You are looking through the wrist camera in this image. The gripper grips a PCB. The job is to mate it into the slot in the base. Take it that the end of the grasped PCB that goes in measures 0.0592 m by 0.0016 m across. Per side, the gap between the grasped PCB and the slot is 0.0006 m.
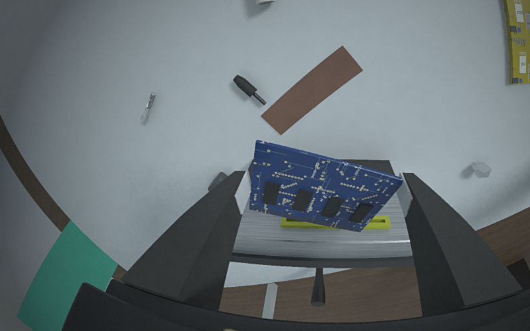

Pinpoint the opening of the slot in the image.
(336, 220)

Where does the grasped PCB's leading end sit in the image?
(306, 221)

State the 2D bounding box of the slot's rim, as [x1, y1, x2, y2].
[285, 217, 385, 222]

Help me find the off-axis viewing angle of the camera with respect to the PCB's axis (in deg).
34°

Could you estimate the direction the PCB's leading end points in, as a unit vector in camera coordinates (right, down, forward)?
[-0.25, 0.62, 0.75]

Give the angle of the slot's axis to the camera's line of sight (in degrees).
42°

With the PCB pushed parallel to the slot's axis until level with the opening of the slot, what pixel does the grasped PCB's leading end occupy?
(307, 239)

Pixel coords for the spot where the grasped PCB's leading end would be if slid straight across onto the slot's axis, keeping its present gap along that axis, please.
(337, 202)

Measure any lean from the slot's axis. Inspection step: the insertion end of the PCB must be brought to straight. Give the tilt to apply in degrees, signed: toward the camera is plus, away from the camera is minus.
10°

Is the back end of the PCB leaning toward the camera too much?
Yes

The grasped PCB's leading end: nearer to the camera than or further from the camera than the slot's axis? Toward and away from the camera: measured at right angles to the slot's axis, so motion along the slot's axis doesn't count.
Nearer

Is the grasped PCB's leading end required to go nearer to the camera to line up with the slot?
No

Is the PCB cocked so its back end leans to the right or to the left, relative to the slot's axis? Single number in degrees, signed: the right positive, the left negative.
17

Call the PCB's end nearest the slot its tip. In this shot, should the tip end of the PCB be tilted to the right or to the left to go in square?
It should be tilted to the right.

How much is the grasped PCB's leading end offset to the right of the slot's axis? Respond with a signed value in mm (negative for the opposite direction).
-16.3

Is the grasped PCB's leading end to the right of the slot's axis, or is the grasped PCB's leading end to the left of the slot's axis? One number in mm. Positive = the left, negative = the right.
16.3

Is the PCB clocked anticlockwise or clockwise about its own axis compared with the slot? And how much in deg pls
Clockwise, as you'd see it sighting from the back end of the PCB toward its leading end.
0°
